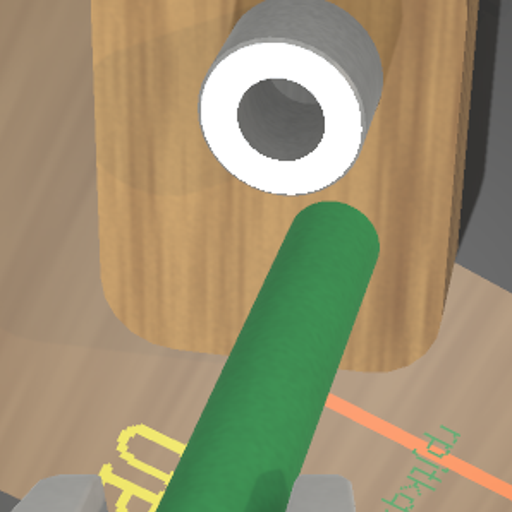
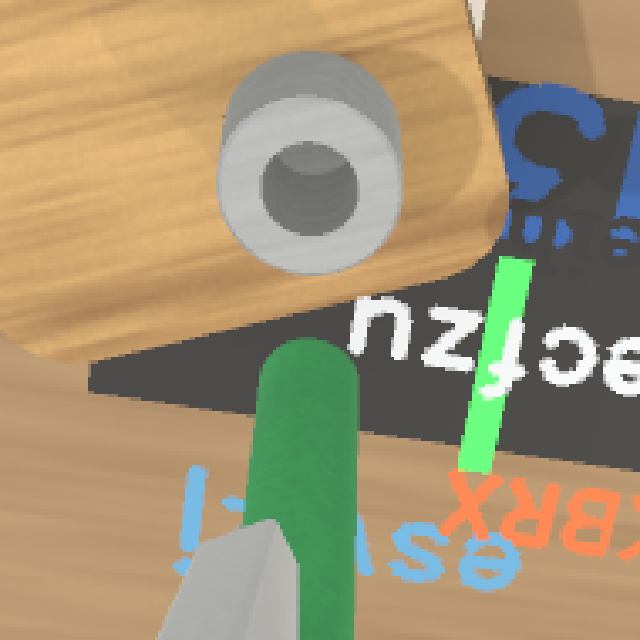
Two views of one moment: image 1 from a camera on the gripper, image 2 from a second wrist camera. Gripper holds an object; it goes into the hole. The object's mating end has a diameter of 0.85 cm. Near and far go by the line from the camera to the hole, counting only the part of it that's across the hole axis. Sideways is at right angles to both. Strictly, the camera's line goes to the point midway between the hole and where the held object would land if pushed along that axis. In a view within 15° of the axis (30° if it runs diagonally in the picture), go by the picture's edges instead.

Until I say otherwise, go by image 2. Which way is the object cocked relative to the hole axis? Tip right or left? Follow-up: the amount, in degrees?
Right, 1 degree

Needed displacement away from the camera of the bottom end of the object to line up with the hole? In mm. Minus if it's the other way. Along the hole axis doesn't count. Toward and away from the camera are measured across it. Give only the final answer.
-9.1

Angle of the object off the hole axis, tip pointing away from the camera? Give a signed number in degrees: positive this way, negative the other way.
1

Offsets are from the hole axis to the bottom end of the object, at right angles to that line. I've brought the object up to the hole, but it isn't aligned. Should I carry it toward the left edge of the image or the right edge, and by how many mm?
The left edge, 0.8 mm
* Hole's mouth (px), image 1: (281, 120)
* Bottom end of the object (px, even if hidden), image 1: (335, 239)
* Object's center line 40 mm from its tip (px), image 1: (239, 469)
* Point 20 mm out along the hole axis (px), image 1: (242, 200)
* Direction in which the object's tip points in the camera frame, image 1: [0.05, -0.55, 0.83]
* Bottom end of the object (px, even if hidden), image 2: (309, 381)
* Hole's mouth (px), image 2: (309, 189)
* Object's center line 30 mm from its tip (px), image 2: (297, 550)
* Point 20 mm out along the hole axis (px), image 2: (305, 275)
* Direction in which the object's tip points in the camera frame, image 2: [-0.08, -0.54, 0.84]
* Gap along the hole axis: 21.2 mm
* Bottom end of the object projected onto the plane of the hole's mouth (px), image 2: (314, 282)
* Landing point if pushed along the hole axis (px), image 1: (366, 151)
